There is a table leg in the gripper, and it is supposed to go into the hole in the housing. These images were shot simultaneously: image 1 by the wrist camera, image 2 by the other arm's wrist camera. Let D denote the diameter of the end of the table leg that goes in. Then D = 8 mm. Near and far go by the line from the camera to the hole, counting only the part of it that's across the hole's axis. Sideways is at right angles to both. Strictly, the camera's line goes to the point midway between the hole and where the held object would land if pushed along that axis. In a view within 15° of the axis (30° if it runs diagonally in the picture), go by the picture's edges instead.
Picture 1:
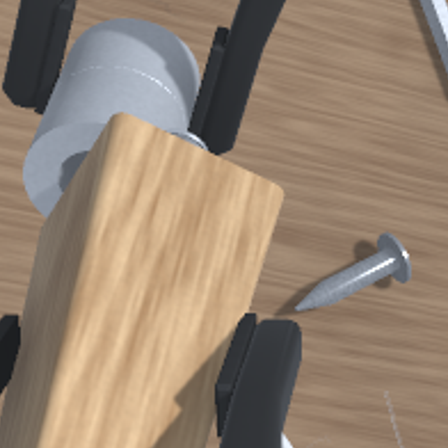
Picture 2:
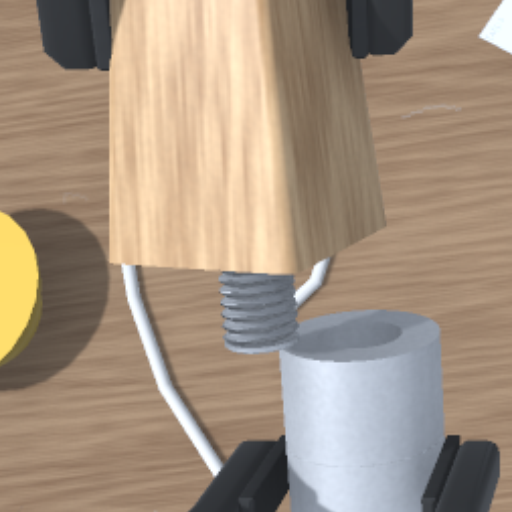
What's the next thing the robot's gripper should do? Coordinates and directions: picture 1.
Shift the table leg 8 mm left and 9 mm away from the camera. Then slide it straight in.
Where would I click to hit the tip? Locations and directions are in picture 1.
[177, 154]
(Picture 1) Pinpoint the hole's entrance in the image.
[96, 181]
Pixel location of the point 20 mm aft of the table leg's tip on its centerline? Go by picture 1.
[147, 265]
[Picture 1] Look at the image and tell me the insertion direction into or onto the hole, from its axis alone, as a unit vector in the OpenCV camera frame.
[0.00, -0.51, 0.86]
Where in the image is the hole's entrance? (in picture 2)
[360, 334]
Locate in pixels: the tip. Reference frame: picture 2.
[262, 342]
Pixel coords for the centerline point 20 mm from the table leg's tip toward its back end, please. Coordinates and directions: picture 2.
[247, 160]
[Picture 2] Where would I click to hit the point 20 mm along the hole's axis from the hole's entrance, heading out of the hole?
[350, 162]
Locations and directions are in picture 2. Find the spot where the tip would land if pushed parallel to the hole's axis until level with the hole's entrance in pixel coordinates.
[263, 361]
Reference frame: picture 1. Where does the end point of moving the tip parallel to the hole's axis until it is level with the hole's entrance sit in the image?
[180, 143]
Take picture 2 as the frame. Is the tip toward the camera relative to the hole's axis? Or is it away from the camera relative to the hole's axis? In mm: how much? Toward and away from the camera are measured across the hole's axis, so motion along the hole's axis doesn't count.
toward, 6 mm
